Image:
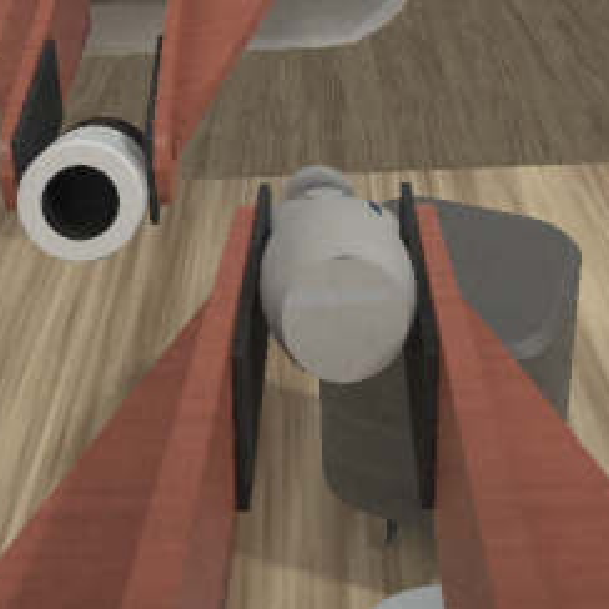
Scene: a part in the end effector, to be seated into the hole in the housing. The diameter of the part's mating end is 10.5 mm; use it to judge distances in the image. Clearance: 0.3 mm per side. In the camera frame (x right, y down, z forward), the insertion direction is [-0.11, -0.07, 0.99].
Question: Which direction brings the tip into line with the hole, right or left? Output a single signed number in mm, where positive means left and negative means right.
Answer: 33.8

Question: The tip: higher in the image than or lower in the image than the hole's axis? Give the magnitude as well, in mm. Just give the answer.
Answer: Higher, 0.8 mm

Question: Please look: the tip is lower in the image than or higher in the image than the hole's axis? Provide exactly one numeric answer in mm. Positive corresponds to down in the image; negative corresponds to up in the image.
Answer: -0.8

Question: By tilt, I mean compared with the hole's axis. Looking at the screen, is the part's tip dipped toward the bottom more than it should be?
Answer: Yes

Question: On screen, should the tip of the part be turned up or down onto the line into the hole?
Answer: up

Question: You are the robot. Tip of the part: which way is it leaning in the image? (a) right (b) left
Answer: a

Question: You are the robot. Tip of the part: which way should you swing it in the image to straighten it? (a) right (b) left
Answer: b

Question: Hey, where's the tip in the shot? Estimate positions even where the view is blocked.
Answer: (317, 200)

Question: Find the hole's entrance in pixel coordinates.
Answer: (80, 202)

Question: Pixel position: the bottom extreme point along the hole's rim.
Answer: (81, 240)

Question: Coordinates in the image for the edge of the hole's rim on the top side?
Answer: (79, 164)

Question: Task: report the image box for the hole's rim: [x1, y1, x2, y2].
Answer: [41, 164, 119, 240]

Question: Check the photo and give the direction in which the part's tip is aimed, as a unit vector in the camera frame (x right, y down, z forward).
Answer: [-0.09, -0.02, 1.00]

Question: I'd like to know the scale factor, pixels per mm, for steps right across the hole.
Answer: 7.1

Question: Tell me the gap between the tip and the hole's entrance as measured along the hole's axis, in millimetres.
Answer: 5.9 mm

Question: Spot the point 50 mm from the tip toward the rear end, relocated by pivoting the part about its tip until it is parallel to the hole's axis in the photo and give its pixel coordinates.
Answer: (355, 324)

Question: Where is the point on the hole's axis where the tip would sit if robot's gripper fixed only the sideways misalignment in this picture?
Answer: (73, 212)

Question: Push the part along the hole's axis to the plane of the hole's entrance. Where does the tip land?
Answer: (314, 191)
